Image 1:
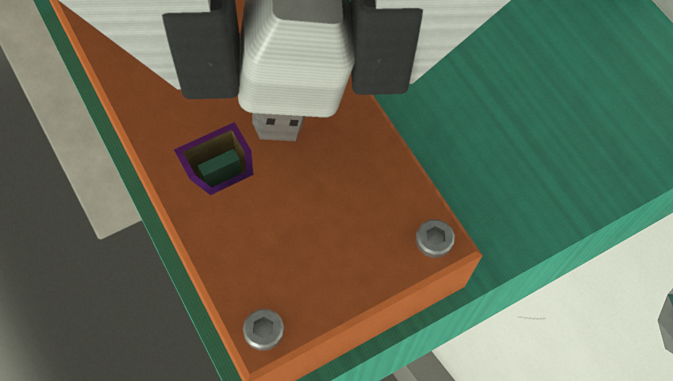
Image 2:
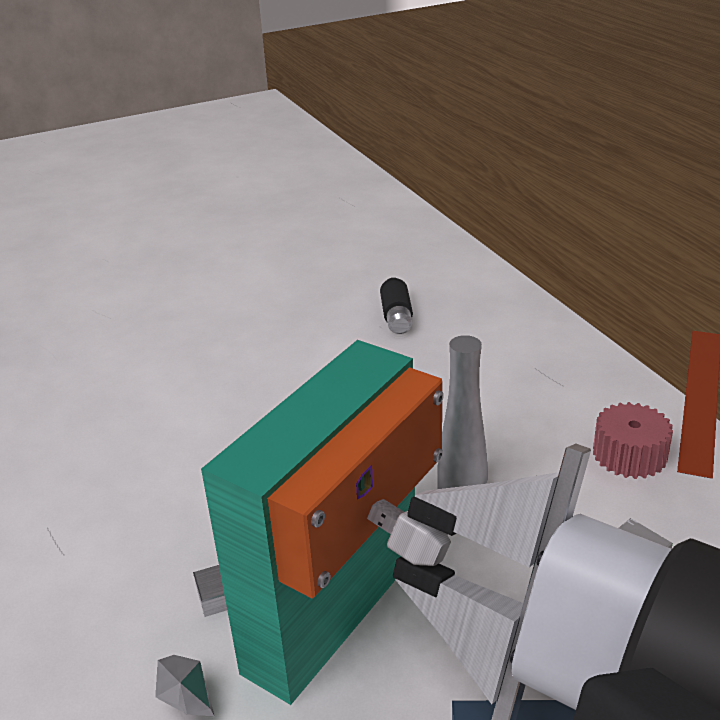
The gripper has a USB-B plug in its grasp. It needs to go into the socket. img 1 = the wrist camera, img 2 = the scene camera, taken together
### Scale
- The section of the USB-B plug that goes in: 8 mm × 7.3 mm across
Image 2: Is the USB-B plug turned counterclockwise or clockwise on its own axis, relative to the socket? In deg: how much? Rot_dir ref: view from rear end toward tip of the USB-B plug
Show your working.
Across its tip, its midline runs from [370, 519] to [378, 500]
Matched to the socket, that would run from [373, 517] to [375, 502]
So it's rolled about 27° clockwise
=> 27° clockwise
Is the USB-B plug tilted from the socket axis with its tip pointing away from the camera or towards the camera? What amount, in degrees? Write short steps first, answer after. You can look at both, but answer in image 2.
If it were straight, the USB-B plug would be seen about 65° from end-on
It's seen about 69° from end-on
Its rear end leans 69 - 65 = 4° away from the camera, so its tip points towards the camera
=> 4° towards
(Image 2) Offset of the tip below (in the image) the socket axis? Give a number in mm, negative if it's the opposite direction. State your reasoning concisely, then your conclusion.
Tip at [374, 509], socket at [364, 483]
Gap along the axis ≈ 3.9 mm
Pushed straight in, it lands at [365, 505]
Its miss has a component of 20.1 px down in the image
Scale that way ≈ 2.77 px/mm
Offset = 20.1 / 2.77 = 7.3 mm
=> 7.3
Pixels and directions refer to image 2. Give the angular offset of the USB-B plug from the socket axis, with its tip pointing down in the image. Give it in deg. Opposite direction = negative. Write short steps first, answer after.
Tip at [374, 509]
30 mm back along its center line: [441, 553]
If it were straight, that would be at [445, 541]
The difference has a component of 12.6 px down in the image
At about 2.89 px/mm, that's 12.6 / 2.89 = 4.4 mm
Its rear end leans asin(4.4 / 30) = 8° that way, so its tip points up in the image
=> -8
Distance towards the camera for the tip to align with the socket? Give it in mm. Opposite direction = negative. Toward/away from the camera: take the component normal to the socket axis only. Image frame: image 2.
7.9
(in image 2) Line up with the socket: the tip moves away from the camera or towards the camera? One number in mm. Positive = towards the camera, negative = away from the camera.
7.9
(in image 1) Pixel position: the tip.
[277, 121]
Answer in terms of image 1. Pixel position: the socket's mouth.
[218, 160]
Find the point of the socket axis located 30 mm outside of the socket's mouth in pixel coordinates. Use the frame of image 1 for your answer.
[192, 47]
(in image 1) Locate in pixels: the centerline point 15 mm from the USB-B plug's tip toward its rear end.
[290, 66]
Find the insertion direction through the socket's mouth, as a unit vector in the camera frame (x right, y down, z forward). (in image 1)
[-0.03, 0.43, 0.90]
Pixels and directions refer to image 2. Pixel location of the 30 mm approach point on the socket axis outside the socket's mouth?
[436, 514]
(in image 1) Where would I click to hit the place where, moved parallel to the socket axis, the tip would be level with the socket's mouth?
[278, 133]
